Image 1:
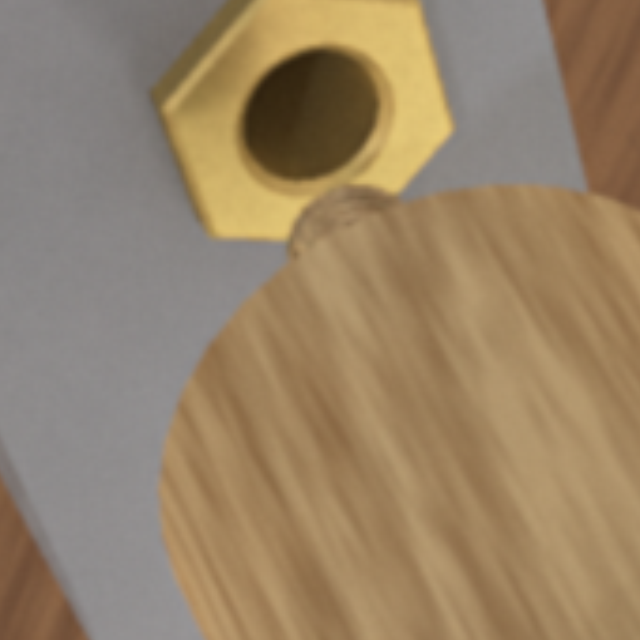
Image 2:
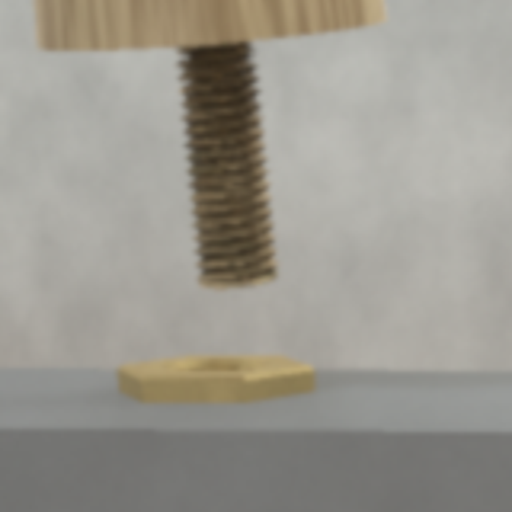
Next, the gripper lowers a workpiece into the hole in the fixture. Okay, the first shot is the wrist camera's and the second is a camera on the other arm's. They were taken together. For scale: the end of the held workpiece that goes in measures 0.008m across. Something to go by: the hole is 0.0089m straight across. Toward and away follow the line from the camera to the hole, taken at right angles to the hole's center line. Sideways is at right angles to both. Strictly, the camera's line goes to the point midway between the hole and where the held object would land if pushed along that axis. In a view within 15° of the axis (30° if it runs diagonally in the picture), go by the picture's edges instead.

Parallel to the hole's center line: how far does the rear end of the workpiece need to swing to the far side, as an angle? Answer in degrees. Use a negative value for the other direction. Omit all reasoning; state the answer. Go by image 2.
6
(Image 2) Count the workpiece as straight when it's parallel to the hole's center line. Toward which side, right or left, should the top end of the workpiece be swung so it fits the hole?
right
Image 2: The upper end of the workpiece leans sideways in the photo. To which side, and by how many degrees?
Left, 5°
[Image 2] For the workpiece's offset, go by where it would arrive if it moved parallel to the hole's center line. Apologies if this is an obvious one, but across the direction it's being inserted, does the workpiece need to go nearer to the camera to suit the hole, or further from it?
further
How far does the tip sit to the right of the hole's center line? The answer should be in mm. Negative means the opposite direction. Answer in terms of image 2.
2
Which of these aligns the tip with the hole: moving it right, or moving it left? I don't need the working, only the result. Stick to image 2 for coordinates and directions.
Left
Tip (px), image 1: x=349, y=240
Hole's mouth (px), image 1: x=316, y=121
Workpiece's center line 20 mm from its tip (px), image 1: x=448, y=421
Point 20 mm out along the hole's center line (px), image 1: x=453, y=286
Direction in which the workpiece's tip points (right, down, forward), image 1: [-0.37, -0.57, 0.73]
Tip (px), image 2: x=238, y=281
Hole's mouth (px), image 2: x=216, y=365
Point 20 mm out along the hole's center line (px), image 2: x=214, y=159
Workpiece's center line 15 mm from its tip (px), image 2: x=223, y=126
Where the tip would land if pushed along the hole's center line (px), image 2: x=239, y=367
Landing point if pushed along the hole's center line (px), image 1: x=296, y=173
